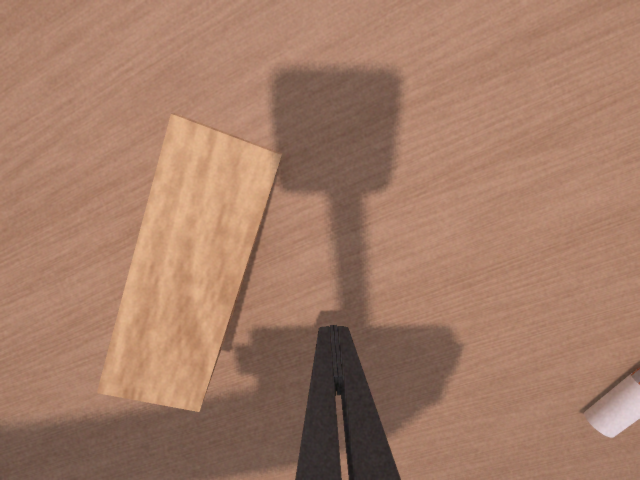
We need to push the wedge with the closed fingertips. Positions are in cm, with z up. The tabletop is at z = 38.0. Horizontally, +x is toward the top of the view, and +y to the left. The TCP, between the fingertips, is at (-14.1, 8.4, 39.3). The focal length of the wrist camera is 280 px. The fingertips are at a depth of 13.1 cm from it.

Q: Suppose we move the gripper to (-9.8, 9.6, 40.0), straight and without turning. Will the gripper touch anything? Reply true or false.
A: false

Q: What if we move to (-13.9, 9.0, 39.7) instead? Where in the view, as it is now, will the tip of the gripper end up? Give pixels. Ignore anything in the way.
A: (319, 339)

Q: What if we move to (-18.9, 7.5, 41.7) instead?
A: (353, 448)

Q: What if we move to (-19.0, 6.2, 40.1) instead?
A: (373, 413)

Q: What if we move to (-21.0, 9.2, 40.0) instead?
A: (317, 433)
